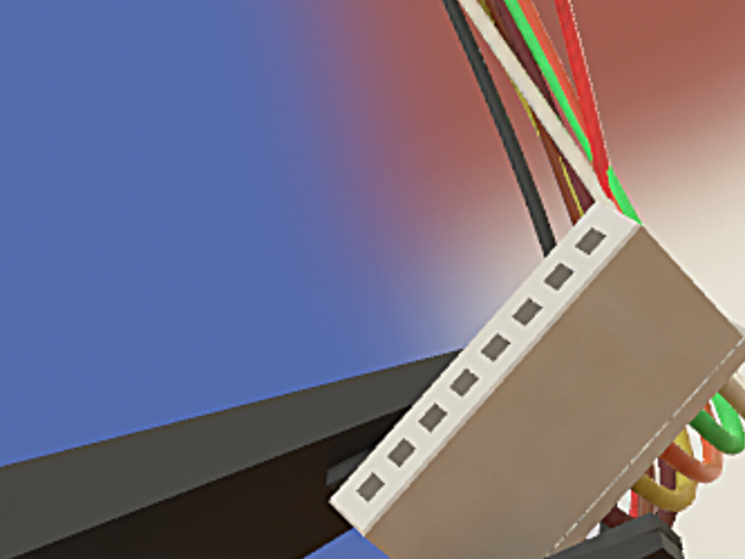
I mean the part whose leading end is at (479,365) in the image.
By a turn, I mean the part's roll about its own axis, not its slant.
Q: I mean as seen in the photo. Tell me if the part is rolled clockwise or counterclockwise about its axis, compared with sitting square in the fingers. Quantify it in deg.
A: 31.9° counterclockwise
